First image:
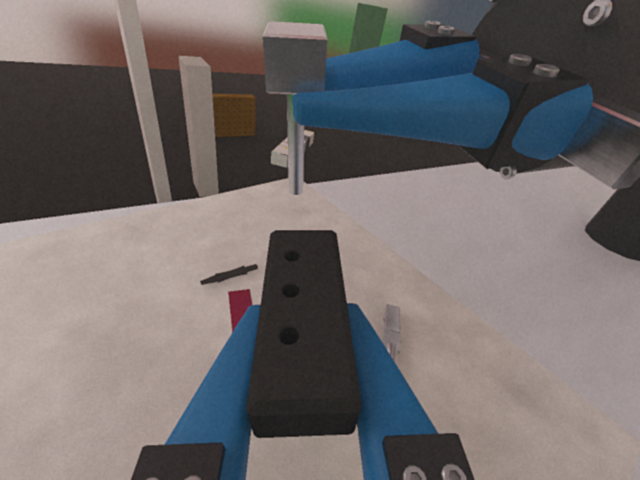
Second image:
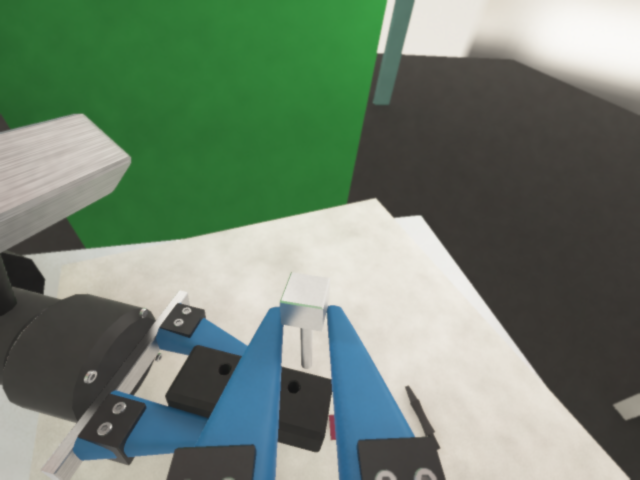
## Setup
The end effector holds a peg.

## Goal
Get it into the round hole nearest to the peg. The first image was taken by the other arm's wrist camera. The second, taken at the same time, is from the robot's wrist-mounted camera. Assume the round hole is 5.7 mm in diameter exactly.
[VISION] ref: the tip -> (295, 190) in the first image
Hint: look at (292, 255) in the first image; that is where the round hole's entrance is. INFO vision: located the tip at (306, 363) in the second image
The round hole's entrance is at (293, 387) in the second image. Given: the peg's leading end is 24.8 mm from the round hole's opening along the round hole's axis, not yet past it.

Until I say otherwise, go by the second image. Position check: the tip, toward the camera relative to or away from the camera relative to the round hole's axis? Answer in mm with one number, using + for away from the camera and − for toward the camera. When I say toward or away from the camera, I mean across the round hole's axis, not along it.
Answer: -2.0
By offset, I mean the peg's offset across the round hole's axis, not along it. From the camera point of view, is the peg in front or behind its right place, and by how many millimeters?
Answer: In front, 2.0 mm
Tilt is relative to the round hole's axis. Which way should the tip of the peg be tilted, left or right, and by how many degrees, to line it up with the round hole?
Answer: Left, 6 degrees
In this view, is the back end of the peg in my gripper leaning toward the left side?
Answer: Yes
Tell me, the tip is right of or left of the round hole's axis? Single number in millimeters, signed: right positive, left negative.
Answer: 3.7
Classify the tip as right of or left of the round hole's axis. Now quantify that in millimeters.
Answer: 3.7 mm right
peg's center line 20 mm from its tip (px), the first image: (295, 132)
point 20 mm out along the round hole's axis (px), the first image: (290, 209)
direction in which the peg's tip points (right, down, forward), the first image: [-0.05, 0.71, 0.70]
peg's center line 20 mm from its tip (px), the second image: (306, 334)
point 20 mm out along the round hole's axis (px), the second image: (297, 363)
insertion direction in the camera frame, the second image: [-0.13, 0.78, 0.61]
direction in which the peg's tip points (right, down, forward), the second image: [-0.02, 0.79, 0.61]
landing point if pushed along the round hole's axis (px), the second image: (300, 392)
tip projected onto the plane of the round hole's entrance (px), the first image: (297, 248)
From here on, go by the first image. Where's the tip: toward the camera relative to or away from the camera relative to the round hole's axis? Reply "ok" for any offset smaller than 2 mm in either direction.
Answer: away
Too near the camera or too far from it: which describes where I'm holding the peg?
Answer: Too far from it.
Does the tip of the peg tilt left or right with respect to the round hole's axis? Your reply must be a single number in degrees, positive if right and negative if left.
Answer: -1
